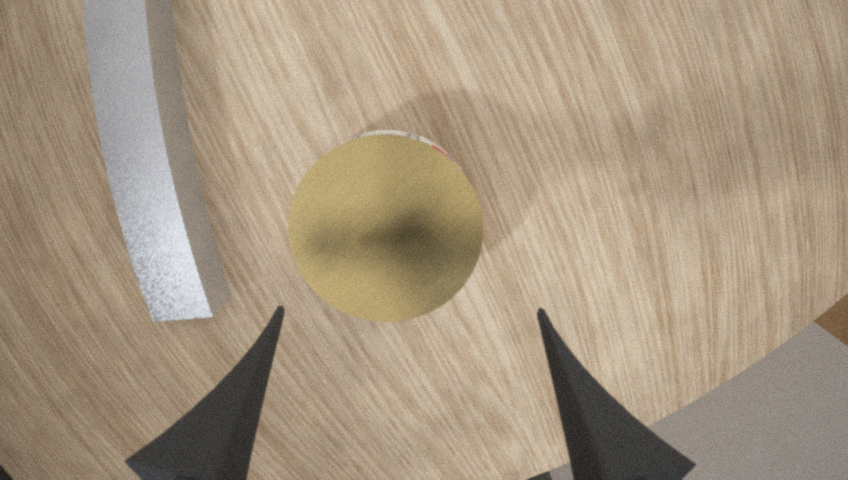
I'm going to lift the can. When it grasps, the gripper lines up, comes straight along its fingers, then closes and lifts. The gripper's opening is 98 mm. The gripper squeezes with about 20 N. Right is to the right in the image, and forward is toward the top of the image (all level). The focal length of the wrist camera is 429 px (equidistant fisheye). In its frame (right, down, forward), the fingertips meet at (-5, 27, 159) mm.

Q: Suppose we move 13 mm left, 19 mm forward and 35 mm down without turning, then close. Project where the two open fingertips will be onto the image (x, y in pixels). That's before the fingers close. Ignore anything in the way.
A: (274, 235) and (492, 237)

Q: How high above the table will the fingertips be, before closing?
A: 31 mm

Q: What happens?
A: It's held firmly, and lifts cleanly.

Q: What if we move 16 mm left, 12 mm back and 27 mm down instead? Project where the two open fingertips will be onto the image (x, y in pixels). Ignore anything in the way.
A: (269, 303) and (483, 306)

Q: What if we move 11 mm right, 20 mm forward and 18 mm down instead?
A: (316, 245) and (556, 248)

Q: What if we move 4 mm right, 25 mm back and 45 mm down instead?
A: (322, 311) and (516, 312)

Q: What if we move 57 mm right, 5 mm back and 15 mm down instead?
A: (431, 303) and (643, 299)

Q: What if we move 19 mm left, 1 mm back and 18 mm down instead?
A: (254, 291) and (481, 295)

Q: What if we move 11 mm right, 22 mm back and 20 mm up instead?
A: (308, 388) and (572, 385)

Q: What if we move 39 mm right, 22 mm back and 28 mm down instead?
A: (390, 324) and (593, 321)
